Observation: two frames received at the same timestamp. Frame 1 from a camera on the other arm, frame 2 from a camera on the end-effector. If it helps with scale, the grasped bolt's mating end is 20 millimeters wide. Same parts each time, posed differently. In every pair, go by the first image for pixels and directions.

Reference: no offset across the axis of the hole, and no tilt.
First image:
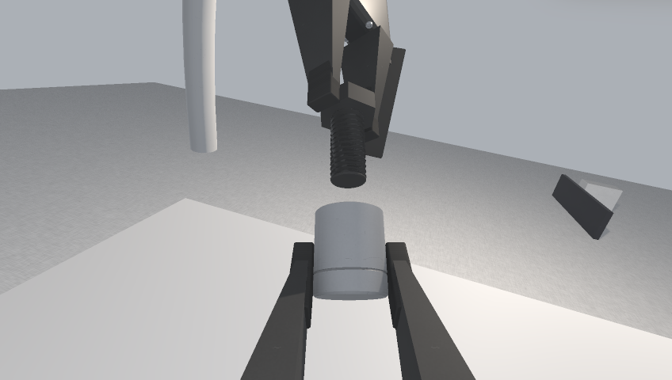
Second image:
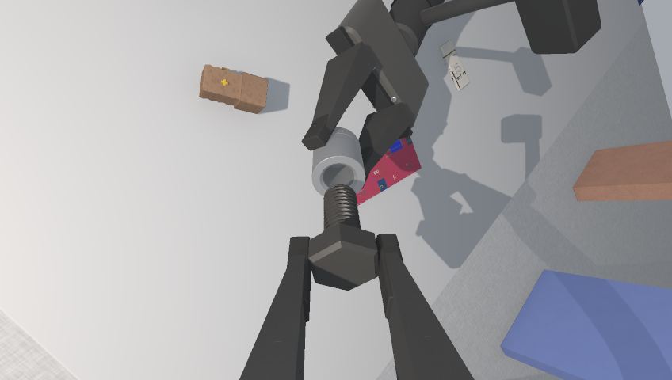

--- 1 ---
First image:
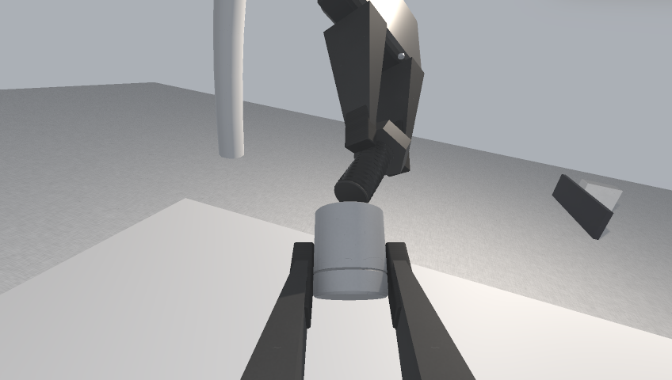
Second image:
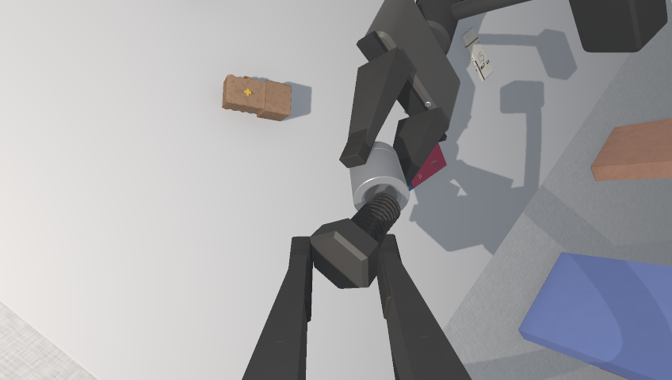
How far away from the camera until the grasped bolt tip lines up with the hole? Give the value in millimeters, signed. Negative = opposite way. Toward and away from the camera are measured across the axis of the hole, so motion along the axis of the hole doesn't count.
2
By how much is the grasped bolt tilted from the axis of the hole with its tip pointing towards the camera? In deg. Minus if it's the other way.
25
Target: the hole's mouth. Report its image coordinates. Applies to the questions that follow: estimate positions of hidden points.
[348, 213]

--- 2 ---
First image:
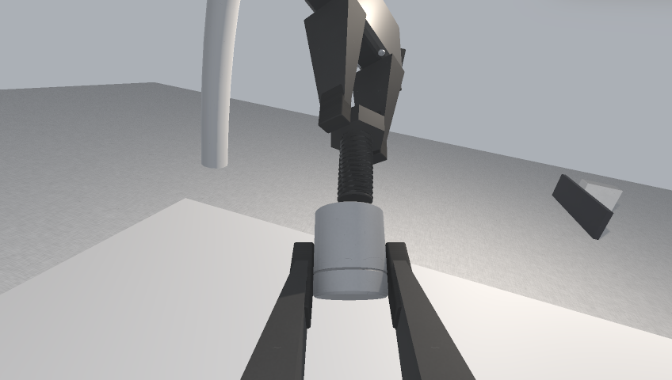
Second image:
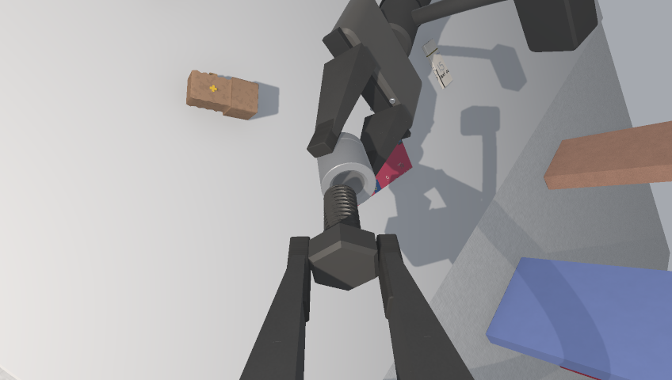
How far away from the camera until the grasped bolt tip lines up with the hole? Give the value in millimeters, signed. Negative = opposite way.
-6
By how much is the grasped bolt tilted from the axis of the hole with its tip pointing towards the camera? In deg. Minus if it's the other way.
4
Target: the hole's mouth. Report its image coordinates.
[348, 213]

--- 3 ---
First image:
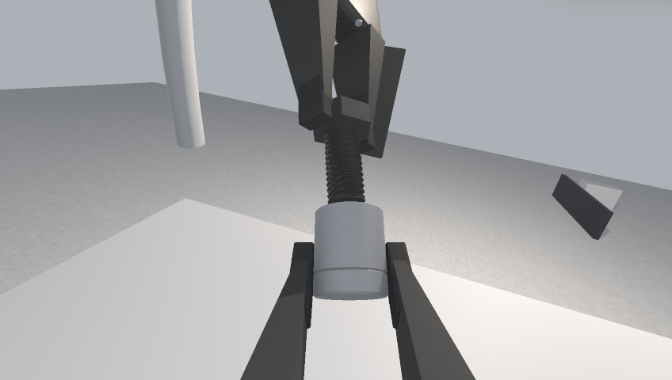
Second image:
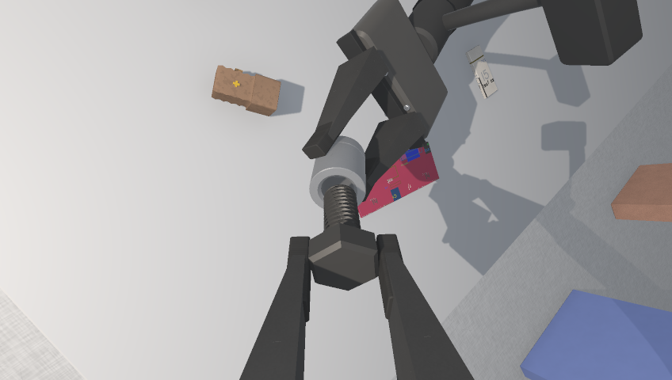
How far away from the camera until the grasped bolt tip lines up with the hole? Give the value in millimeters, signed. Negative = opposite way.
2
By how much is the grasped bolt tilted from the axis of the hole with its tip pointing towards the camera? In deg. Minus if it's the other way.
-4
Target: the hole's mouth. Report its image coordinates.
[348, 213]

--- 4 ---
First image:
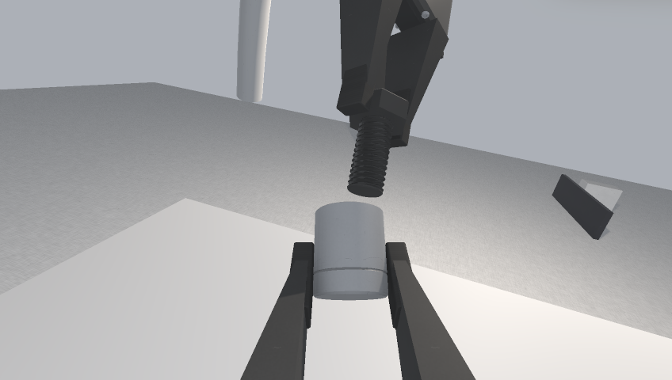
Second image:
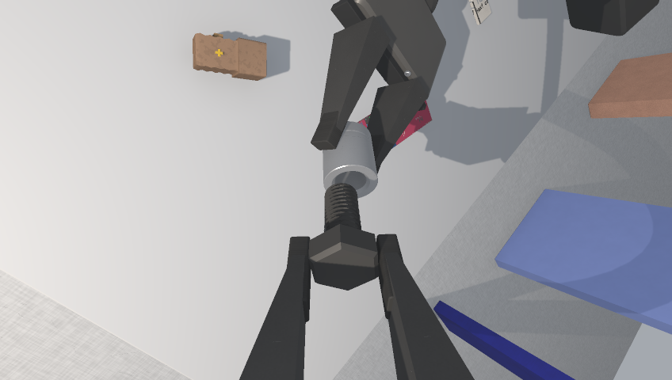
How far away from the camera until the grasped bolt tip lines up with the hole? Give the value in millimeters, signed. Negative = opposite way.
-3
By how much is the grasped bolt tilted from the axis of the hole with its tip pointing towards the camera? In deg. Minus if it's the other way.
-7
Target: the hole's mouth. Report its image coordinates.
[348, 213]
